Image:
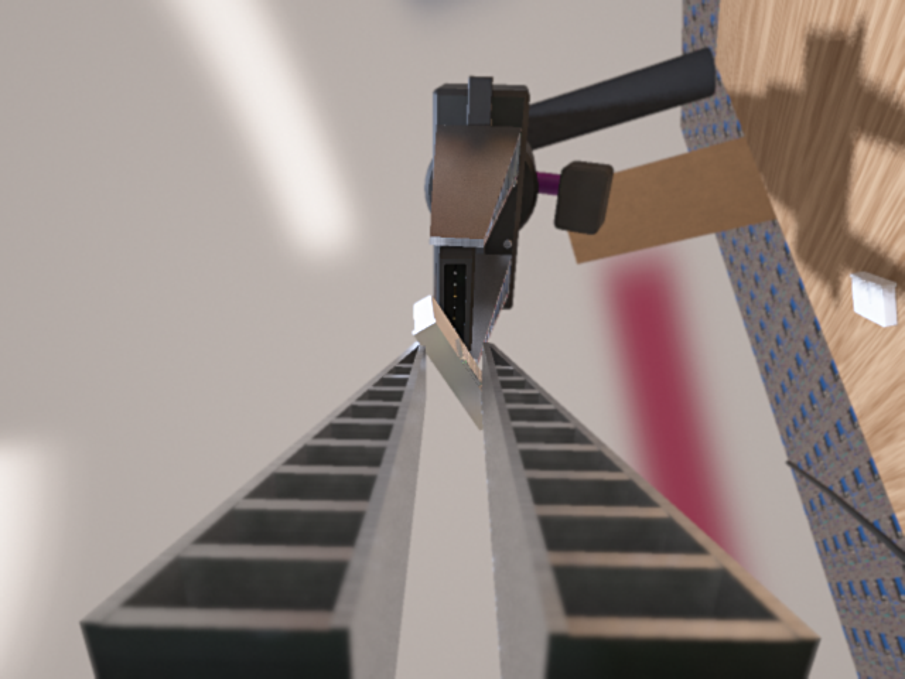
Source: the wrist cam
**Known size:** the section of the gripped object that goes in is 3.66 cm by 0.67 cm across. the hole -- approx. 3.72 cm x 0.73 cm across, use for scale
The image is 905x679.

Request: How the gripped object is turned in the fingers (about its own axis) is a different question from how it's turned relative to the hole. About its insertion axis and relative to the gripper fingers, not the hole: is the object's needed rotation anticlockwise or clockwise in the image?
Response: clockwise

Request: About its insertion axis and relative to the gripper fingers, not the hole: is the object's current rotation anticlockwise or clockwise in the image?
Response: anticlockwise

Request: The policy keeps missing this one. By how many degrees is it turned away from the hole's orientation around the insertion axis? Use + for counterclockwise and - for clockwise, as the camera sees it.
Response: 31.1°

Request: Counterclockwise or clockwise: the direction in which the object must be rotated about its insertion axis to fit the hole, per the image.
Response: clockwise

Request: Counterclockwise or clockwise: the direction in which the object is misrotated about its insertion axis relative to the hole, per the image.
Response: counterclockwise

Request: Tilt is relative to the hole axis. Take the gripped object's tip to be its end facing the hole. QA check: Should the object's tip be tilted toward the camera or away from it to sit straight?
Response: The tip should be tilted 6.4° toward the camera.

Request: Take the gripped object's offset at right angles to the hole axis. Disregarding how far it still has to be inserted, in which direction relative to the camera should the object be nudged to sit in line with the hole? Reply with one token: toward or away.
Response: toward

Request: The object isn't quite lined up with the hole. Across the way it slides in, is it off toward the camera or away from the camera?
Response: away

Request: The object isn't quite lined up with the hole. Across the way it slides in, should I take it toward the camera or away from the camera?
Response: toward

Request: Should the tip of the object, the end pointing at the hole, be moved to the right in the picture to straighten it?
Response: Yes

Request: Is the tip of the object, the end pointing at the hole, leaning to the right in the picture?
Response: No
